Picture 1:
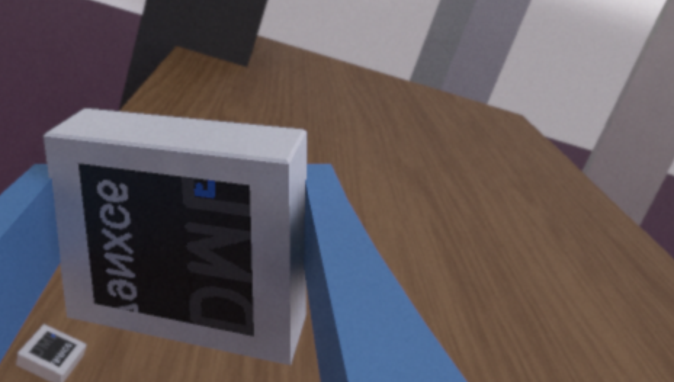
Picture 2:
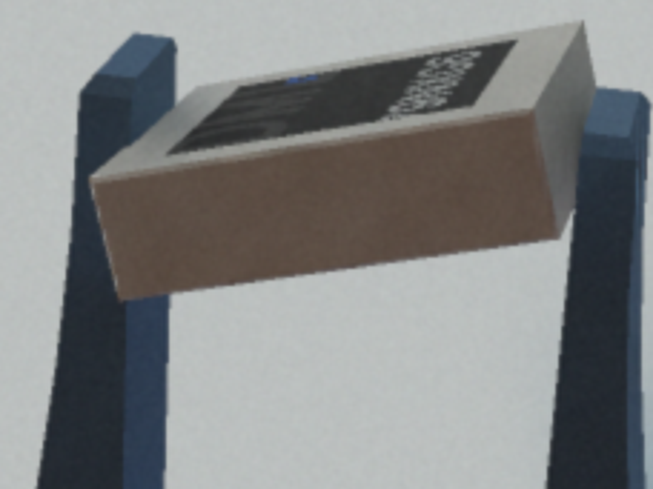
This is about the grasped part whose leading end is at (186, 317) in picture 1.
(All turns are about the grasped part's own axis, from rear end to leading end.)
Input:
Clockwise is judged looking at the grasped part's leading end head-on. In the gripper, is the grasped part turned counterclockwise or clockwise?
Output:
counterclockwise

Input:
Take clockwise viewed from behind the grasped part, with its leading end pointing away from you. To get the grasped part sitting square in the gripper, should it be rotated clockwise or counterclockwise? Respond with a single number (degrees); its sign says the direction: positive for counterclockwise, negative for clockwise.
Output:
17

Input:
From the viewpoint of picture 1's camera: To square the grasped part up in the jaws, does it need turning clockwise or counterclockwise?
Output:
counterclockwise

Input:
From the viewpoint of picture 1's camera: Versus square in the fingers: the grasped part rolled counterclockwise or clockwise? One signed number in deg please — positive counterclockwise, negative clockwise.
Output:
-17

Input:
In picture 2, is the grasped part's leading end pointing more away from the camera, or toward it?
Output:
toward
